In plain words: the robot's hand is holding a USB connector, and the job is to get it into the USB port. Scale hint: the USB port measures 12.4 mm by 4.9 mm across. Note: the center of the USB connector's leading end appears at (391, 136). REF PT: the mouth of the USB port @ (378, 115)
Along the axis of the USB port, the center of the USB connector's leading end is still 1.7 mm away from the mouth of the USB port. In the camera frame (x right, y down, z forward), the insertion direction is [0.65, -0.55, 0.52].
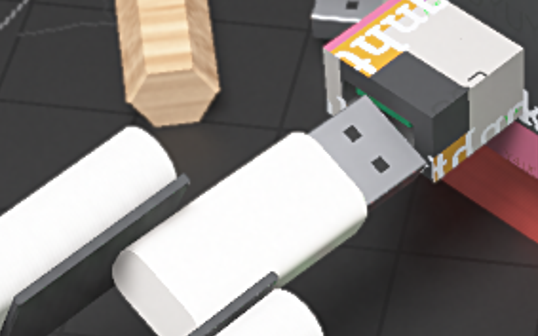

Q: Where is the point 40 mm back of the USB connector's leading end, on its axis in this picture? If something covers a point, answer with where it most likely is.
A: (163, 296)
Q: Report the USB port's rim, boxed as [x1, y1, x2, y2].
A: [343, 78, 414, 151]
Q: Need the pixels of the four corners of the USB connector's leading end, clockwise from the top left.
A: (366, 92), (428, 162), (416, 179), (354, 109)
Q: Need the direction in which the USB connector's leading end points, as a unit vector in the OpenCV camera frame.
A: [0.63, -0.51, 0.59]
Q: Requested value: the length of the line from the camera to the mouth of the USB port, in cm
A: 35.1 cm
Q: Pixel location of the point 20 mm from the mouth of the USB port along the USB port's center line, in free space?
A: (267, 198)
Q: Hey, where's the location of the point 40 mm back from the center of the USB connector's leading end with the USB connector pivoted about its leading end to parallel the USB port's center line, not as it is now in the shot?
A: (159, 311)
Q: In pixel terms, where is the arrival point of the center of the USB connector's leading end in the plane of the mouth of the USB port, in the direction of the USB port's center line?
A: (400, 129)
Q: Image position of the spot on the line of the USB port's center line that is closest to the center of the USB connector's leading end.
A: (369, 122)
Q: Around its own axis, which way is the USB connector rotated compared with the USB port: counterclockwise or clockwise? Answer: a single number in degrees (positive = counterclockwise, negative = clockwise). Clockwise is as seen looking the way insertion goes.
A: -25.5
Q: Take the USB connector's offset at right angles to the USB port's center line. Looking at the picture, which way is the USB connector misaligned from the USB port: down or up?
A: Down
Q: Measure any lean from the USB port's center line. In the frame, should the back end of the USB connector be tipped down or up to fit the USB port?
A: down
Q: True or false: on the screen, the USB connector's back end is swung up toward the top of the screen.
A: True
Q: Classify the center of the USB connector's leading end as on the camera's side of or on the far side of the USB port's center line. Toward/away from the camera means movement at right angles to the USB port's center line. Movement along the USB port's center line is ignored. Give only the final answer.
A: Camera's side
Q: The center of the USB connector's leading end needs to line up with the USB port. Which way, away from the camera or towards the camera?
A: Away
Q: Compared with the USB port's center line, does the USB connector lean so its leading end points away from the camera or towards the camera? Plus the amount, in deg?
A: Away, 4.8 degrees
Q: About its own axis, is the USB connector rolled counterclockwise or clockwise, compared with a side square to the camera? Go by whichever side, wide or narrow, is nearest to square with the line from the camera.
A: Counterclockwise
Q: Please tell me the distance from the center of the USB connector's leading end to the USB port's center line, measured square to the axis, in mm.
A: 3.8 mm
